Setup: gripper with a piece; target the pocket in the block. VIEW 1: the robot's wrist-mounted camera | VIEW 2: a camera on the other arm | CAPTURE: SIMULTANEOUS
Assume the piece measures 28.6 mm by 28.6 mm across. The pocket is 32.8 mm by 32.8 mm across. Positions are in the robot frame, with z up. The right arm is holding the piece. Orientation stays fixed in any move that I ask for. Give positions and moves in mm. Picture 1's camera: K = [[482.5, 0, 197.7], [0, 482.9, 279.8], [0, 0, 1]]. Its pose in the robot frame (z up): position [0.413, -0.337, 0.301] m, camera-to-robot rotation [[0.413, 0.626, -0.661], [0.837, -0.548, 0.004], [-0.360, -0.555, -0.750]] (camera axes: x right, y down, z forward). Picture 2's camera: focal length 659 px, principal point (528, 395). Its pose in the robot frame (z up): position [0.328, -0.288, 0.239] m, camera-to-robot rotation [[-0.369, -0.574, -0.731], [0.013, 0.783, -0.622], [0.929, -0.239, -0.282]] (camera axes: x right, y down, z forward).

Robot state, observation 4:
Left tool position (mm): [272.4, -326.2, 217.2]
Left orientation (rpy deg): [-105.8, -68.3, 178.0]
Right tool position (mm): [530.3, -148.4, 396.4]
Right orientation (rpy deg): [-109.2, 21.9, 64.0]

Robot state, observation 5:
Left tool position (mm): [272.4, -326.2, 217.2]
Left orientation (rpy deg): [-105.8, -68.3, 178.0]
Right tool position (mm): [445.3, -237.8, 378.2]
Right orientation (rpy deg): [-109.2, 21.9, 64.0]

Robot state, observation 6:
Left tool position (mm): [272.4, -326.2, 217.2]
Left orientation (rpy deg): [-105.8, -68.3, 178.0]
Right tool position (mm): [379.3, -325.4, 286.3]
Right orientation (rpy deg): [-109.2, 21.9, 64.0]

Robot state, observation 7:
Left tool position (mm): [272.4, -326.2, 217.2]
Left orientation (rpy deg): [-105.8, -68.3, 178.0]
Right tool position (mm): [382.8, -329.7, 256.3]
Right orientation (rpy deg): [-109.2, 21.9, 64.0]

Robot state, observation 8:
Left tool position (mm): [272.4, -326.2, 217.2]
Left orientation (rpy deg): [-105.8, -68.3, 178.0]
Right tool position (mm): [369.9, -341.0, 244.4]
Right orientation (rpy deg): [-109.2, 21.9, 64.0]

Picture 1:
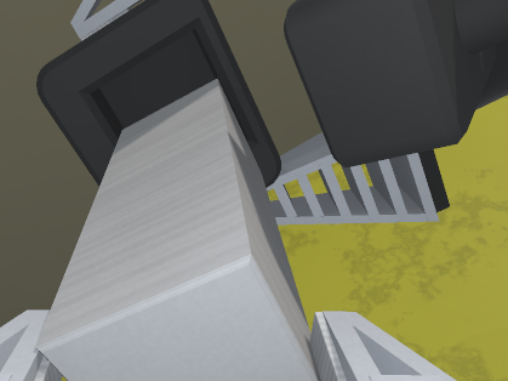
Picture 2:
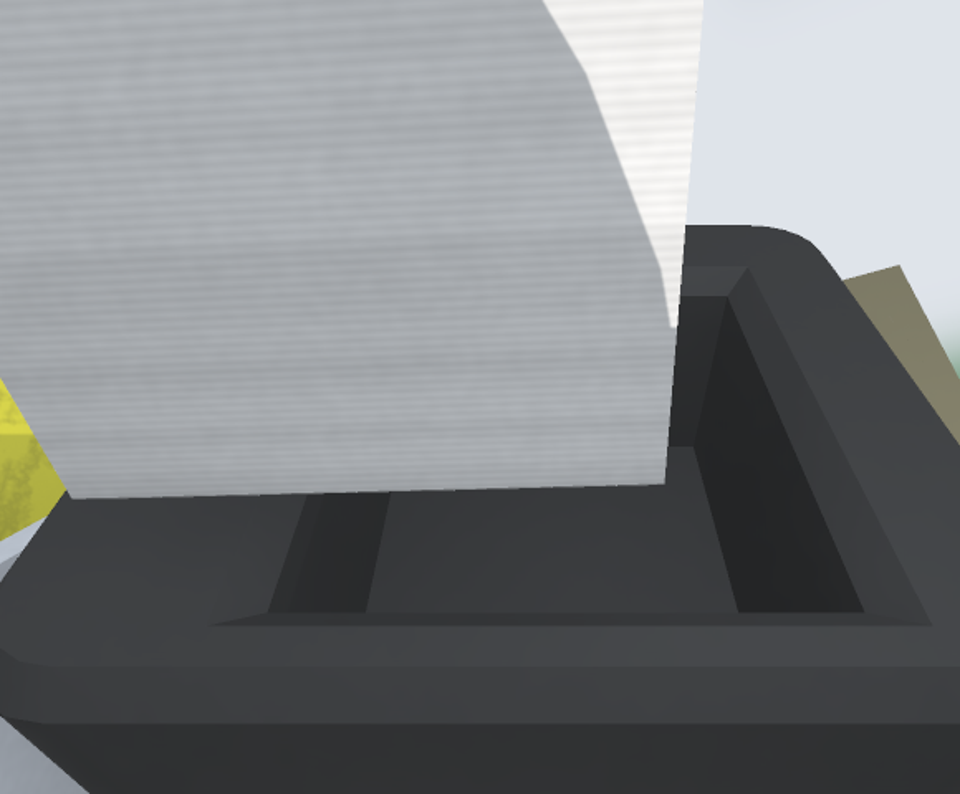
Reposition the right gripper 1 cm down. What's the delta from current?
[0.0, 0.0, -10.0]
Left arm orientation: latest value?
[-105.8, -68.3, 178.0]
